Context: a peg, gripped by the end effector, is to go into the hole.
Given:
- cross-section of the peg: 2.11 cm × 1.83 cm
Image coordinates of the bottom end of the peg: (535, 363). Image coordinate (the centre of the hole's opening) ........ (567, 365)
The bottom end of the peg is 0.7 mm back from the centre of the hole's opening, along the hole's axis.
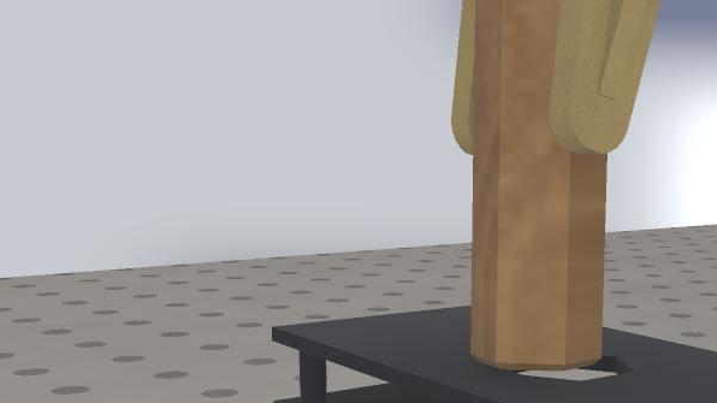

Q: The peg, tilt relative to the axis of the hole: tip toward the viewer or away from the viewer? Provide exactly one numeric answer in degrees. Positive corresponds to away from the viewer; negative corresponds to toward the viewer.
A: -4
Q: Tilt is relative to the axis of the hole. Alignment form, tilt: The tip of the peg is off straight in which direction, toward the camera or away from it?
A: The tip is off straight by 4° toward the camera.
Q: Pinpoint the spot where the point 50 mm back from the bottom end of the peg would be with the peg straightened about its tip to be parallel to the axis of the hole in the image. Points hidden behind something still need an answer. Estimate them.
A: (541, 40)
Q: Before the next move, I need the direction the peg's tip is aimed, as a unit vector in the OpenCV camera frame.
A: [-0.02, 0.99, 0.12]
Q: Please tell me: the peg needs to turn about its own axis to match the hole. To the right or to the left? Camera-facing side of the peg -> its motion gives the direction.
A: Left
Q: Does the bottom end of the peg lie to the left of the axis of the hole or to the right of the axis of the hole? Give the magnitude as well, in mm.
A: Left, 5.1 mm
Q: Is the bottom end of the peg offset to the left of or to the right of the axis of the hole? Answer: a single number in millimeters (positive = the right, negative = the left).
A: -5.1
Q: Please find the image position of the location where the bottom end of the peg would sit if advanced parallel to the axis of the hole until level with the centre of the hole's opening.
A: (535, 367)
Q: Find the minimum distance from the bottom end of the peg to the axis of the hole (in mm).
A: 5.7 mm
